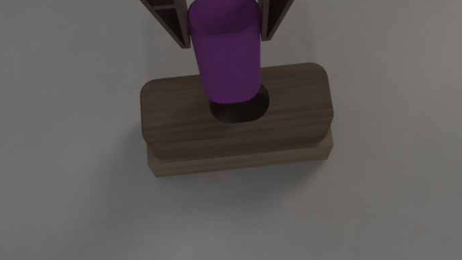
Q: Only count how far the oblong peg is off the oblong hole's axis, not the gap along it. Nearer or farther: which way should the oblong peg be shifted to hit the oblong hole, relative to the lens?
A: Nearer
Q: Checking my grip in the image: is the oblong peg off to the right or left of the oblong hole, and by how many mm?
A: Left, 3.0 mm
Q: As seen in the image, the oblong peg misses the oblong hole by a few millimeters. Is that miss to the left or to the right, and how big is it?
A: To the left, 3.0 mm
